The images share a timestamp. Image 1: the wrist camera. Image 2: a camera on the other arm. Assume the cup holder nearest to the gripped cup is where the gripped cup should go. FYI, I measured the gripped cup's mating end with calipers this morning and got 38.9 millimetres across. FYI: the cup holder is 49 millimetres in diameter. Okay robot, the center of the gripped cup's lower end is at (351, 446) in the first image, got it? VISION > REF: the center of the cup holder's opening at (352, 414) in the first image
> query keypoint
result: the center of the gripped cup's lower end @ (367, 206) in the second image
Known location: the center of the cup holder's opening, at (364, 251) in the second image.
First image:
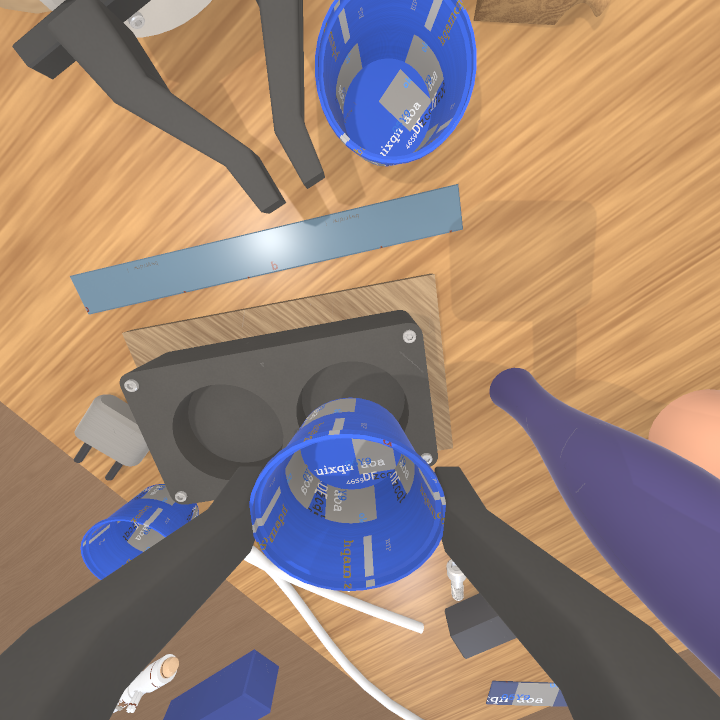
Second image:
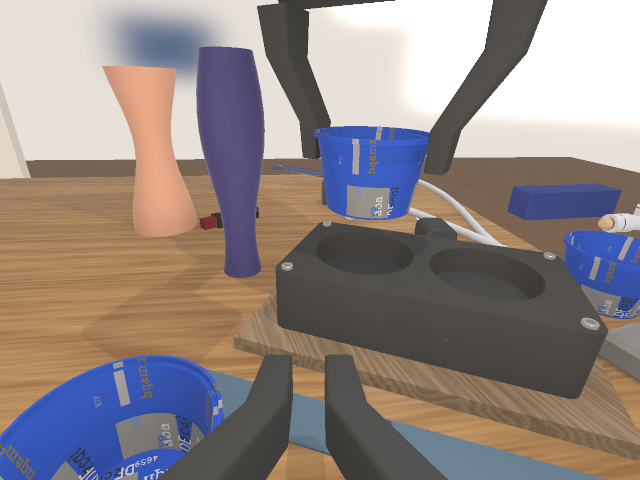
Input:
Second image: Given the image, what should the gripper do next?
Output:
It's lined up and straight, so push it straight in.
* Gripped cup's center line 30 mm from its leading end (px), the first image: (348, 508)
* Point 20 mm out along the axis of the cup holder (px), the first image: (351, 440)
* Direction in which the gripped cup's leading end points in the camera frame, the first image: [0.00, -0.32, 0.95]
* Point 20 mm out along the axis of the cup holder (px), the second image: (367, 213)
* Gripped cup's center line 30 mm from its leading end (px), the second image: (372, 141)
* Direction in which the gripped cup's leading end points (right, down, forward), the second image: [-0.02, 0.92, 0.40]
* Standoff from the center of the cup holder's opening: 24 mm
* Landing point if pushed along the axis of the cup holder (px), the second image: (364, 251)
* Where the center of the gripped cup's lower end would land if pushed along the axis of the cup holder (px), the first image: (352, 414)
